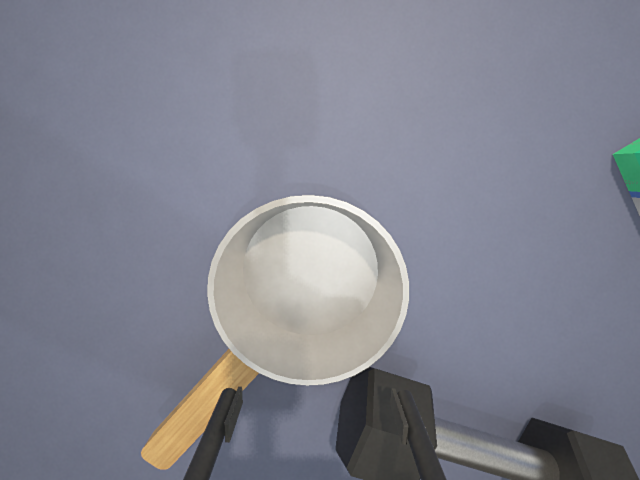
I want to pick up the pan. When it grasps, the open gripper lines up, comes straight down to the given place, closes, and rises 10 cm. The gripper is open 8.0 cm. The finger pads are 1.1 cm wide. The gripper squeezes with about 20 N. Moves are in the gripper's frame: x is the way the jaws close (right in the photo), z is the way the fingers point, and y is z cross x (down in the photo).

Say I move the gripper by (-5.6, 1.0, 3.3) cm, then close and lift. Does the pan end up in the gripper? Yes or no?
No
